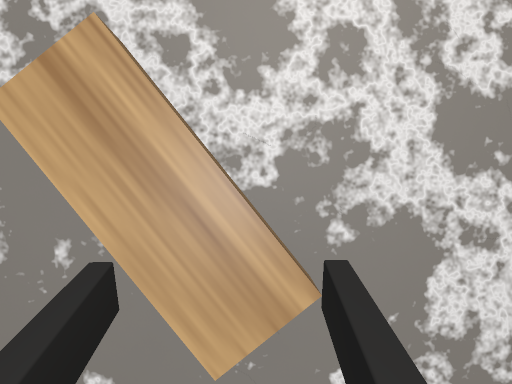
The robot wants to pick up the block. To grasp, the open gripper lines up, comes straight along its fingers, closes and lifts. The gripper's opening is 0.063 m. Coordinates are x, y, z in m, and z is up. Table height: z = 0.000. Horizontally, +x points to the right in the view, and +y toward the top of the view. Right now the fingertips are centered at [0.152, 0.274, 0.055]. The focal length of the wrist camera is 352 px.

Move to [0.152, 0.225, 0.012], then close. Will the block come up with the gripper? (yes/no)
no
